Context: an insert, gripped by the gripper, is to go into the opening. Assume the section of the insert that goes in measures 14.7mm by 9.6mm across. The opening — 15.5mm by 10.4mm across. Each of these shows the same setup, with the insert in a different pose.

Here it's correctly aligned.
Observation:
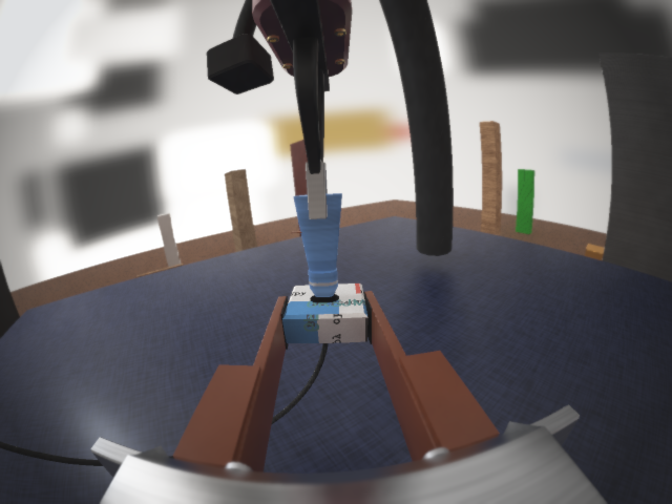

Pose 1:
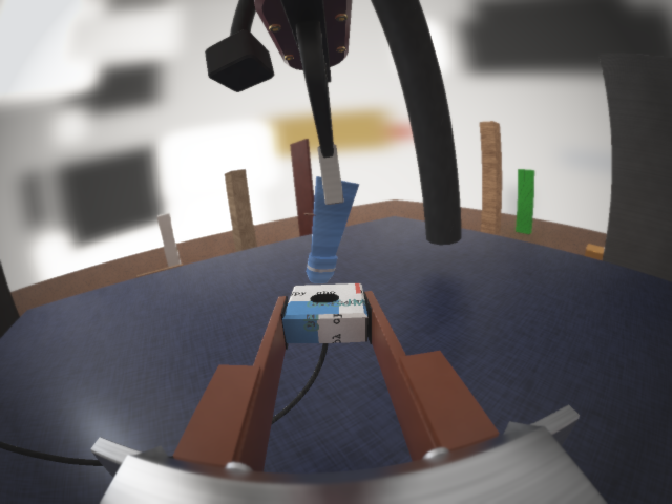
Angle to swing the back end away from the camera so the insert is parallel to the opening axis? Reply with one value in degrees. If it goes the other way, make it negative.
2
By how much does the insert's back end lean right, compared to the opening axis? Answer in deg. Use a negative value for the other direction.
14
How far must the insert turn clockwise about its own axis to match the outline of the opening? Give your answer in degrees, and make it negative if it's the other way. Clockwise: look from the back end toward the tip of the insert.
30
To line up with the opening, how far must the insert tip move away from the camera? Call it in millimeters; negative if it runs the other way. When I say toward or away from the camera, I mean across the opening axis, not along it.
-0.4
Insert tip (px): (318, 280)
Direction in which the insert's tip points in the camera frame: [-0.20, 0.93, 0.32]
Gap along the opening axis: 10.2 mm

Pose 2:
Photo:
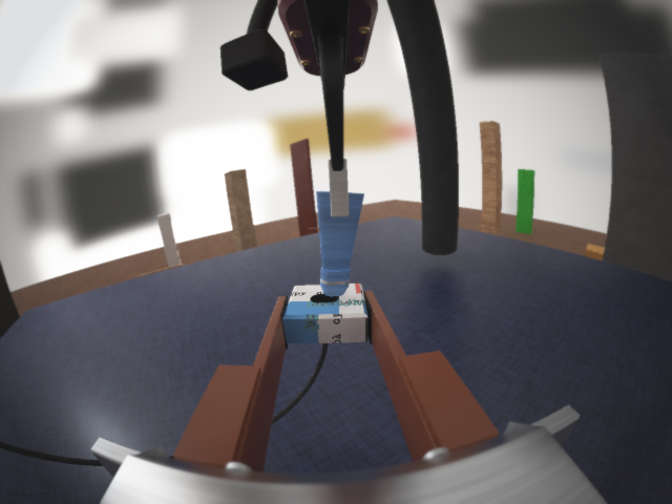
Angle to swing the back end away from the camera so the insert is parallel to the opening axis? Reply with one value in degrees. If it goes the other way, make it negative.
-1
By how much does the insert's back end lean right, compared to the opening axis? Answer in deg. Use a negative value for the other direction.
6
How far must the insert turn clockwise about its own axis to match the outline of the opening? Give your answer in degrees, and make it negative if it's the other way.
13
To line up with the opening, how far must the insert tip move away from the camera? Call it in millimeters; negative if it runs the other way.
1.6
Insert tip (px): (334, 293)
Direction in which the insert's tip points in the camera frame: [-0.06, 0.96, 0.29]
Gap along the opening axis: 3.2 mm

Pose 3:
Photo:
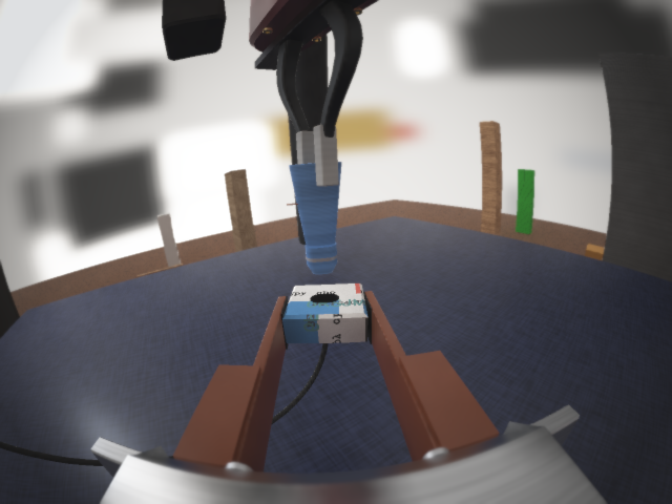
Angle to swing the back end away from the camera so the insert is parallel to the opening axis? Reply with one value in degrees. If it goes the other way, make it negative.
3
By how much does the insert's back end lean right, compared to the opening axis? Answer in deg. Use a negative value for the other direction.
0
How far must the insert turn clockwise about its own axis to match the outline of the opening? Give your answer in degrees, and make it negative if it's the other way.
8
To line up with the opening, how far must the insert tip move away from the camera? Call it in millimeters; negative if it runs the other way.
4.5
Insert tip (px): (322, 271)
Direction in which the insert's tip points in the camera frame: [0.05, 0.93, 0.35]
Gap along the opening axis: 16.9 mm

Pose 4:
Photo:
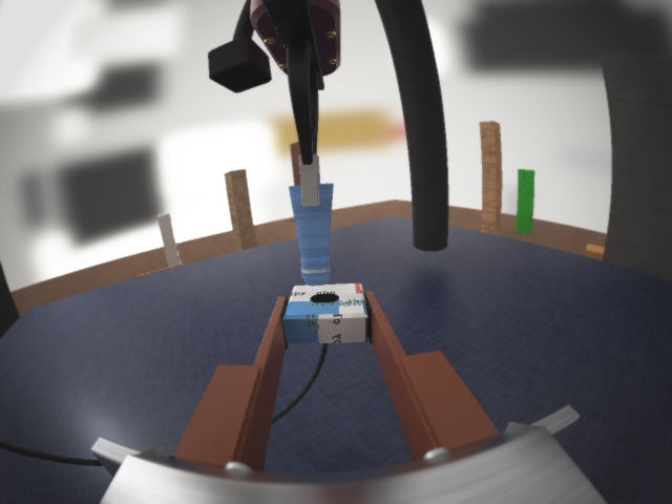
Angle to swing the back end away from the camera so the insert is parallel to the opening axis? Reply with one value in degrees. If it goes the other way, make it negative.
-9
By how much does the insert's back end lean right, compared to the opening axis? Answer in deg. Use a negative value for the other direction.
1
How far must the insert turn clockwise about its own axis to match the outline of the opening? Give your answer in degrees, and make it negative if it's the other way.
0
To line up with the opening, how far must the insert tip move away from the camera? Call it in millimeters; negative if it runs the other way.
-2.9
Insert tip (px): (316, 284)
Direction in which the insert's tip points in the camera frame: [0.05, 0.99, 0.15]
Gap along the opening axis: 7.1 mm

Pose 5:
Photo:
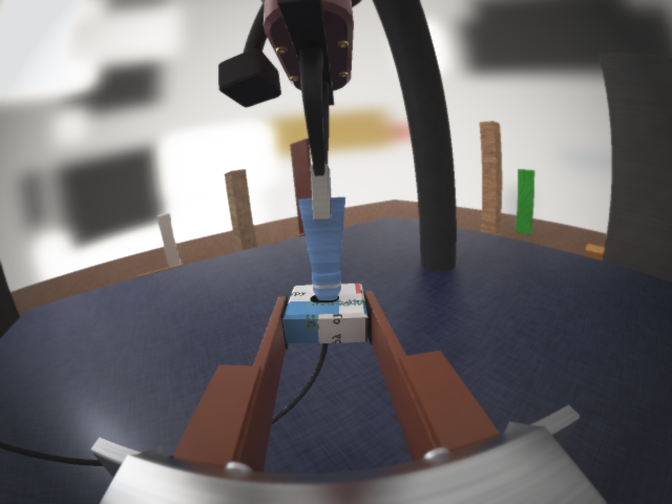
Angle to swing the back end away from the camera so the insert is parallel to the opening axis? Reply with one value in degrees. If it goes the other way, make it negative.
-6
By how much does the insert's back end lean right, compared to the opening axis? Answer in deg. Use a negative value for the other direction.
0
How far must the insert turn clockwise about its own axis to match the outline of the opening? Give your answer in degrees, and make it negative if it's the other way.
-1
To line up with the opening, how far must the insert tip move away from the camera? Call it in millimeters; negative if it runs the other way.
0.9
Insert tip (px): (327, 298)
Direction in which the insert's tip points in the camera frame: [0.05, 0.98, 0.21]
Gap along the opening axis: 0.5 mm

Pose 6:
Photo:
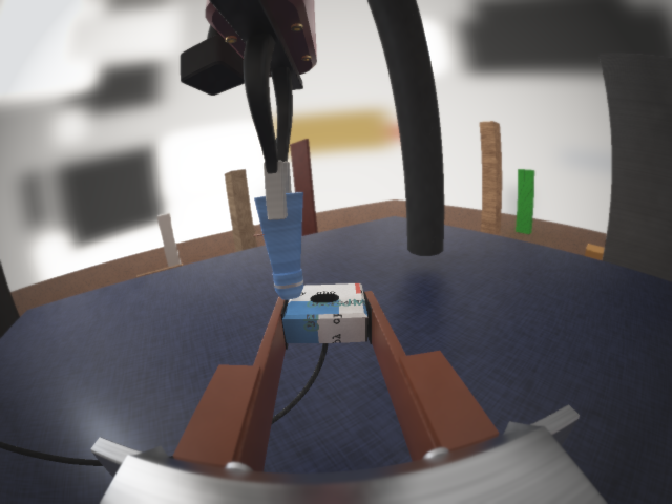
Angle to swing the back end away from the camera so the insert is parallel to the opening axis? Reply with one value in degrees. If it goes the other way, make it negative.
0
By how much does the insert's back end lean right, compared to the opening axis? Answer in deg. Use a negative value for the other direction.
-1
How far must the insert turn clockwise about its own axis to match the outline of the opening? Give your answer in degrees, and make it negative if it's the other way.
20
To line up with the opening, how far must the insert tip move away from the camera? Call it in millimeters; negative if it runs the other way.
2.0
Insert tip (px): (290, 296)
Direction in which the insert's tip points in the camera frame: [0.06, 0.95, 0.30]
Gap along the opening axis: 3.9 mm

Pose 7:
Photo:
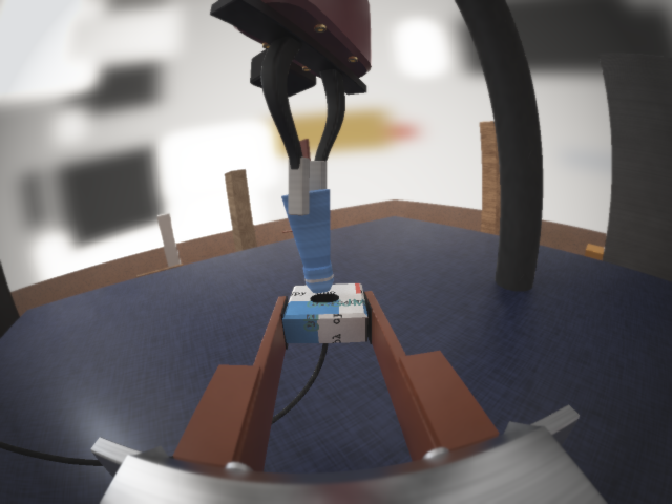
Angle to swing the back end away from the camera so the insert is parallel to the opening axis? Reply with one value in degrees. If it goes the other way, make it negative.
3
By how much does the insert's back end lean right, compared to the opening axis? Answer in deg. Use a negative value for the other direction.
-5
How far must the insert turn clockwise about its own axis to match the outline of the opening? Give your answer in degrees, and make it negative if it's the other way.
2
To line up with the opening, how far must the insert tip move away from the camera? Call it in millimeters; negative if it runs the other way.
-2.2
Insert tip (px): (321, 289)
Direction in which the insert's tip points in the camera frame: [0.13, 0.92, 0.36]
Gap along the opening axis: 4.0 mm
